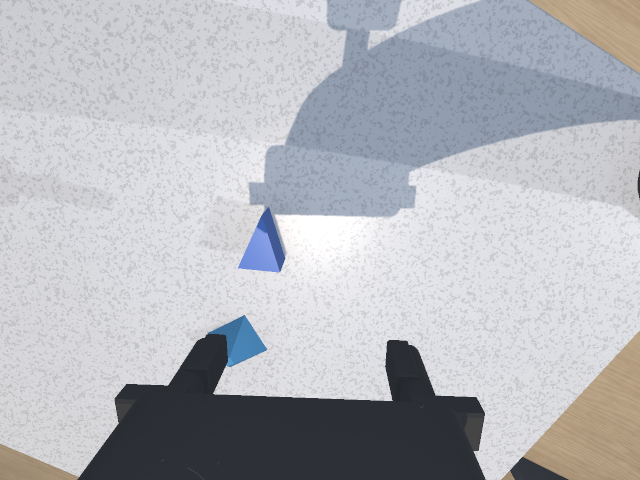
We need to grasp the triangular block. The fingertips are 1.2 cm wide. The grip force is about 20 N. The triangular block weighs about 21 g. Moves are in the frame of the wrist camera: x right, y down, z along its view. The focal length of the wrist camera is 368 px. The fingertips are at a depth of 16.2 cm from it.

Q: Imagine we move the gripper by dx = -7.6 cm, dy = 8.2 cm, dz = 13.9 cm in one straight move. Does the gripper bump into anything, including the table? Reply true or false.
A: false

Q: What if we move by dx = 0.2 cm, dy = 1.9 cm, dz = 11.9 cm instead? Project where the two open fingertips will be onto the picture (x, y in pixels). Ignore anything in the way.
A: (269, 326) and (360, 329)

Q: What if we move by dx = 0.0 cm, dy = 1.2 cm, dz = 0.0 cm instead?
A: (227, 376) and (385, 382)

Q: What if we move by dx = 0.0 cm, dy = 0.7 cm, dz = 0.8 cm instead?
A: (231, 357) and (383, 363)

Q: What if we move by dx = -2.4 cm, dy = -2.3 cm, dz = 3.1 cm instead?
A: (196, 288) and (329, 292)

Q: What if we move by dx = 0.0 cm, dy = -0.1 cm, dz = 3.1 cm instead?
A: (242, 328) and (375, 332)

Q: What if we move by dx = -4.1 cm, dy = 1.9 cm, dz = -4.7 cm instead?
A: (62, 453) and (282, 463)

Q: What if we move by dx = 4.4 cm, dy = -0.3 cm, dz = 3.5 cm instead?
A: (325, 323) and (456, 327)

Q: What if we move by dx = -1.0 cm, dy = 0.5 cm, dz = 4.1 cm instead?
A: (227, 335) and (353, 339)
